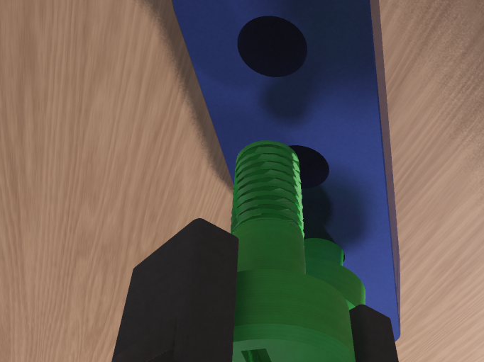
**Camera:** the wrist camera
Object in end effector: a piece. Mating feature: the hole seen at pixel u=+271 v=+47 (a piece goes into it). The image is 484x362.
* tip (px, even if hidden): [267, 162]
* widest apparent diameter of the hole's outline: 71 px
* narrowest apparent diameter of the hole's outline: 59 px
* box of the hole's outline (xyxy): [237, 15, 307, 77]
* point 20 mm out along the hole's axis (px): [253, 99]
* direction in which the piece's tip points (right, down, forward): [0.00, -0.64, 0.77]
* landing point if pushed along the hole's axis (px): [275, 132]
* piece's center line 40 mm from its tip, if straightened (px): [226, 309]
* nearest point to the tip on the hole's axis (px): [262, 75]
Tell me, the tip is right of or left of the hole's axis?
right
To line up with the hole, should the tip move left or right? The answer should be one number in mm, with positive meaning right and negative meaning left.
-6.9
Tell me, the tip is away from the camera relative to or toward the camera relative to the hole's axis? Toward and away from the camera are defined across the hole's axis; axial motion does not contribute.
away
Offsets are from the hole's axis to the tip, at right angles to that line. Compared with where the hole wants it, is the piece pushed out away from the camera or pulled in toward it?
Pushed out
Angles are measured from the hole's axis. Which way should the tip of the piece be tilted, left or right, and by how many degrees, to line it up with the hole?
Right, 11 degrees
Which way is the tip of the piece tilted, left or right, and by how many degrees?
Left, 11 degrees
